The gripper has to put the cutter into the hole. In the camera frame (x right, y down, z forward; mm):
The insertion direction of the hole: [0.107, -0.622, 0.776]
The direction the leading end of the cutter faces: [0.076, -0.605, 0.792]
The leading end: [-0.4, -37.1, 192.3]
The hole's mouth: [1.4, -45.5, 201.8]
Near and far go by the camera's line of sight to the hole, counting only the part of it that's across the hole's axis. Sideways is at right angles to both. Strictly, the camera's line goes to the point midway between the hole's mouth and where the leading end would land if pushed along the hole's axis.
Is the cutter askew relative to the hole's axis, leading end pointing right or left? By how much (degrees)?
1.5 degrees left

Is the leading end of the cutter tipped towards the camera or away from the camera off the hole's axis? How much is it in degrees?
1.7 degrees away

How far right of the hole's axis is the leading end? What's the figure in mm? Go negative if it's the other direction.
0

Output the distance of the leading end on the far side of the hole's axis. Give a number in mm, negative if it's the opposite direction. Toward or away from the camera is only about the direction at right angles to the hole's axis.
1
